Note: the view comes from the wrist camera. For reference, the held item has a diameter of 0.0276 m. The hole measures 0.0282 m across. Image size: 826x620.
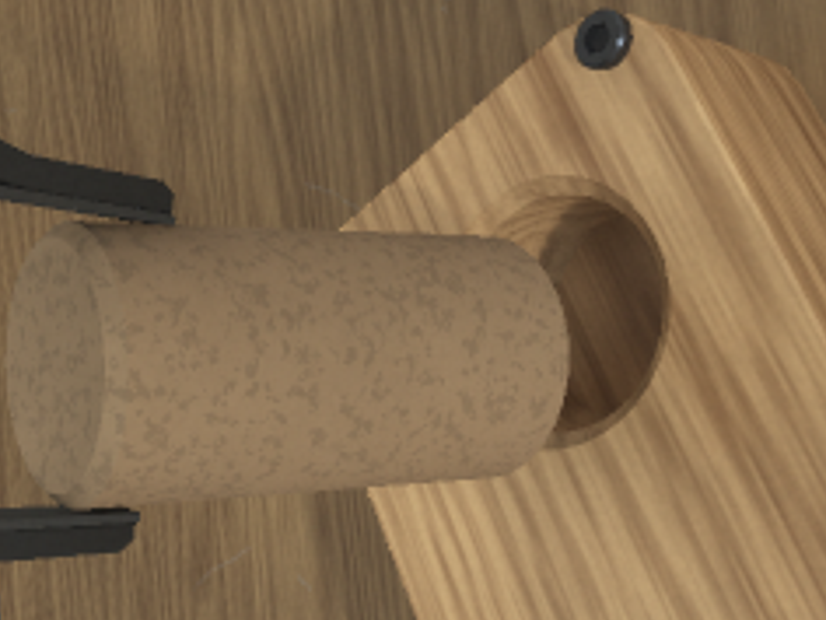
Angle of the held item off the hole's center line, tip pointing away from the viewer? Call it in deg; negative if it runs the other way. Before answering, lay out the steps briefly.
If it were straight, the held item would be seen about 38° from end-on
It's seen about 48° from end-on
Its tail end leans 48 - 38 = 10° away from the viewer, so its tip points toward the viewer
Answer: -10
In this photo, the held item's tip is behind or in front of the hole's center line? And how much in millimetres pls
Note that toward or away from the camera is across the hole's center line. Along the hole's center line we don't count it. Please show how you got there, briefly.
Tip at x=490, y=357, hole at x=544, y=313
Gap along the axis ≈ 8.0 mm
Pushed straight in, it lands at x=533, y=358
Its miss has a component of 7.7 px away from the viewer
Scale that way ≈ 7.07 px/mm
Offset = 7.7 / 7.07 = 1.1 mm
Answer: behind, 1.1 mm
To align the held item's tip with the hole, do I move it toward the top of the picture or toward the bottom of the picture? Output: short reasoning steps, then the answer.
Tip at x=490, y=357, hole at x=544, y=313
Gap along the axis ≈ 8.0 mm
Pushed straight in, it lands at x=533, y=358
Its miss has a component of 45.7 px toward the bottom of the picture
Scale that way ≈ 8.5 px/mm
Offset = 45.7 / 8.5 = 5.4 mm
Answer: up
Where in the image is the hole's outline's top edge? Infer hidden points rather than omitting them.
x=553, y=192
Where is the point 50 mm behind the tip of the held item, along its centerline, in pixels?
x=93, y=365
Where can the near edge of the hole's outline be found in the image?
x=652, y=317
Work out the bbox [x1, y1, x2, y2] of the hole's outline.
[451, 192, 652, 432]
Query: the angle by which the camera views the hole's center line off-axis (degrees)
36°
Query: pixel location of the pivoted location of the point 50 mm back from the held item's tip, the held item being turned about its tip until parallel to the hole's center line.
x=140, y=346
